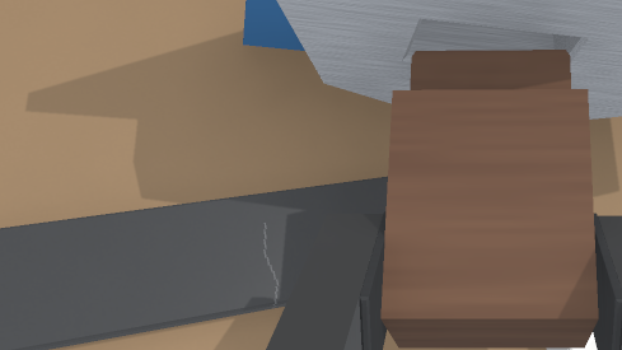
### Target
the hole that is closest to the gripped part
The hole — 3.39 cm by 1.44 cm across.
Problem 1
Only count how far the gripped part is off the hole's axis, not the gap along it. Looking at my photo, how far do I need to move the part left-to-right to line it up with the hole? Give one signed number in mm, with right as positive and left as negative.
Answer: +1.0 mm
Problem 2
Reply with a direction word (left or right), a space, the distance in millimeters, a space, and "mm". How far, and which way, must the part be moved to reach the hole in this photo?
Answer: right 1.0 mm
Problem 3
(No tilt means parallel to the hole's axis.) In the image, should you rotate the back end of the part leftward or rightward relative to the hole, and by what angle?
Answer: Rightward, 4°
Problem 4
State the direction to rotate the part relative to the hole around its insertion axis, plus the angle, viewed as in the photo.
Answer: clockwise, 18°
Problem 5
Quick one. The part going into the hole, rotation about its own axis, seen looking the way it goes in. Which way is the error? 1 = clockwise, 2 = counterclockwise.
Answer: 2
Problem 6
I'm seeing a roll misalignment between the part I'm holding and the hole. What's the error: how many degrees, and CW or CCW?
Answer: 18° CCW
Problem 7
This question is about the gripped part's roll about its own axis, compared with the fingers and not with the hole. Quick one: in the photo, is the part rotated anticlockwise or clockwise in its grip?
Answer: It's rotated anticlockwise in its grip.
